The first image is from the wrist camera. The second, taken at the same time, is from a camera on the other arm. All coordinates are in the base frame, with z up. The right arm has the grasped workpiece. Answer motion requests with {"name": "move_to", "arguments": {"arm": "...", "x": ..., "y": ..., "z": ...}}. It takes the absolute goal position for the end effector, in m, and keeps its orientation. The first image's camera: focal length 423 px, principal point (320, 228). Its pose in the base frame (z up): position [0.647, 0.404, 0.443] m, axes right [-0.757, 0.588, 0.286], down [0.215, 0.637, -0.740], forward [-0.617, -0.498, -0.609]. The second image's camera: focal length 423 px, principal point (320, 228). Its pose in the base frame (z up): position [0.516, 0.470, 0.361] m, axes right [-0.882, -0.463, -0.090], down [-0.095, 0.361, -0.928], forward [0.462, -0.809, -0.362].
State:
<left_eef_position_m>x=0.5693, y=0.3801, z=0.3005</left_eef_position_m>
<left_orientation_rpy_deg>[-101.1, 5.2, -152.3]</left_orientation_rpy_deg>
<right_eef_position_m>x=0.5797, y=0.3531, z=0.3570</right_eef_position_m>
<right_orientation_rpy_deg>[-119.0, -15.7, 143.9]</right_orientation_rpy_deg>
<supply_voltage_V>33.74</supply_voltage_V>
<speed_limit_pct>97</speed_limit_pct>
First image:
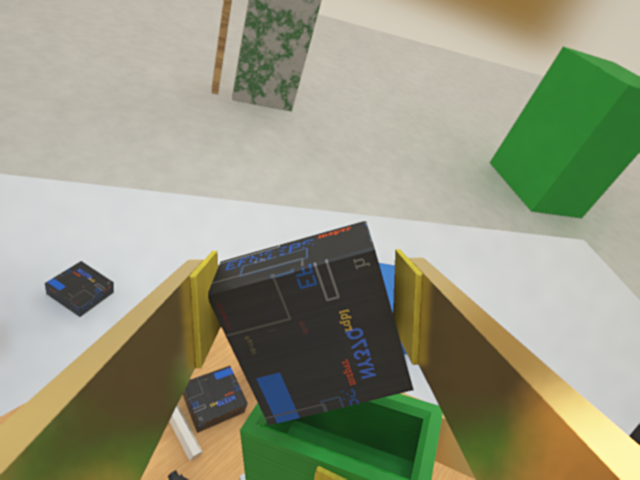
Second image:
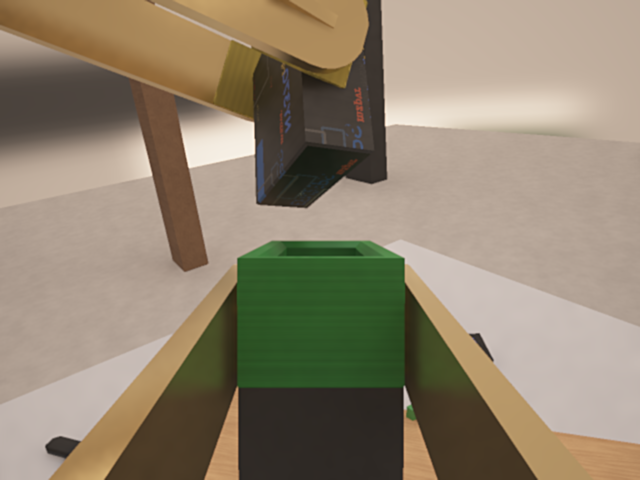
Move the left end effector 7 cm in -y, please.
{"name": "move_to", "arguments": {"arm": "left", "x": 0.5693, "y": 0.3101, "z": 0.3005}}
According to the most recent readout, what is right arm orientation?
[-119.0, -15.7, 143.9]
